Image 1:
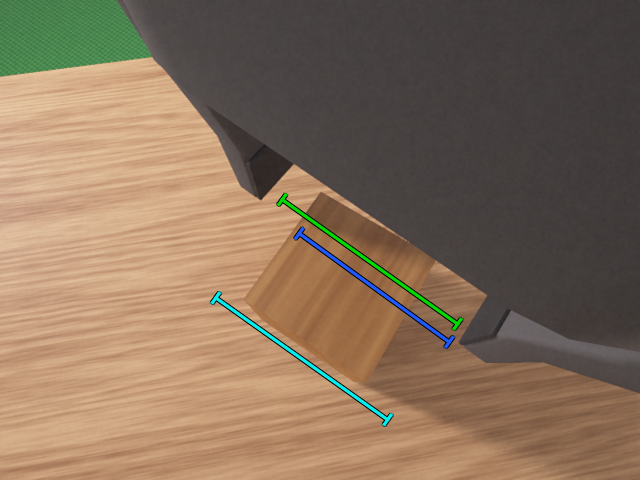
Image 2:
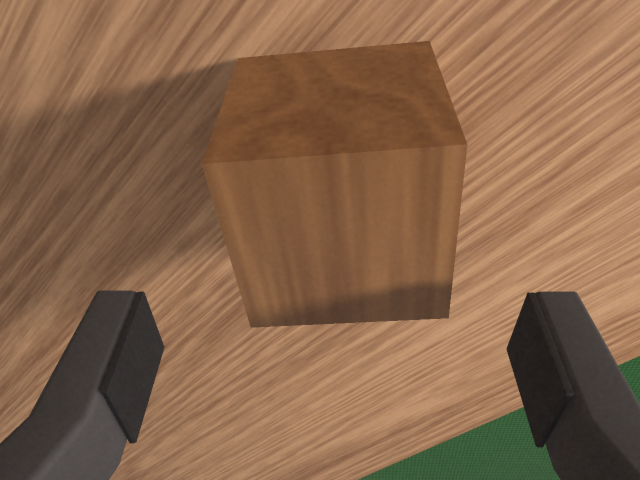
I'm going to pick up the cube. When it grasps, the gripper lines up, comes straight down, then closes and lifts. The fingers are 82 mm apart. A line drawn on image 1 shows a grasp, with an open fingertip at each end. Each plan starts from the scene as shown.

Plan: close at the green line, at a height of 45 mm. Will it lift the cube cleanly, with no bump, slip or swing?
Yes.

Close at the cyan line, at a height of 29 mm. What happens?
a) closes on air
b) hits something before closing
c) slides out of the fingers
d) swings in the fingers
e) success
e

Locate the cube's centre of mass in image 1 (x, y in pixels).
[338, 293]
